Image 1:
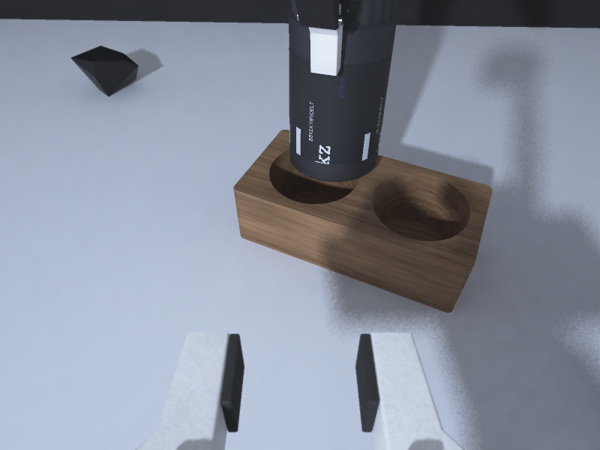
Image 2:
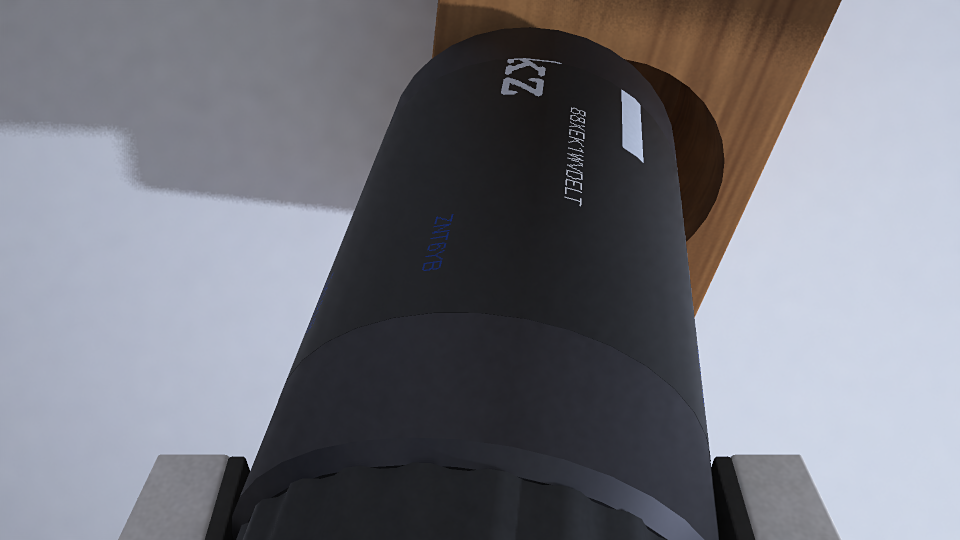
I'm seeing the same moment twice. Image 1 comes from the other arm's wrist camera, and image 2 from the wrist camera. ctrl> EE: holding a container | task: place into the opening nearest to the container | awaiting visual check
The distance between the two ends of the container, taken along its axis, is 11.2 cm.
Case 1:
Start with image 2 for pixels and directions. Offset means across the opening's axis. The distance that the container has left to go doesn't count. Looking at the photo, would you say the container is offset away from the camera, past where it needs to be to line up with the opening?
No

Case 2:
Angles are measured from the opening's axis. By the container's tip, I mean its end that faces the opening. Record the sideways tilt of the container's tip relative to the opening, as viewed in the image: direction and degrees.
Right, 8°

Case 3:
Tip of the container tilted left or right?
Right

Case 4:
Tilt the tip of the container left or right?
Left

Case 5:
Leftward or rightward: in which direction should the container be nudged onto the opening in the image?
Rightward

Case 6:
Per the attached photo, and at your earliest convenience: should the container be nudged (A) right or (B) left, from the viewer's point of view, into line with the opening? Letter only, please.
A

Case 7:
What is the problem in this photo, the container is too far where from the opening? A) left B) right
A
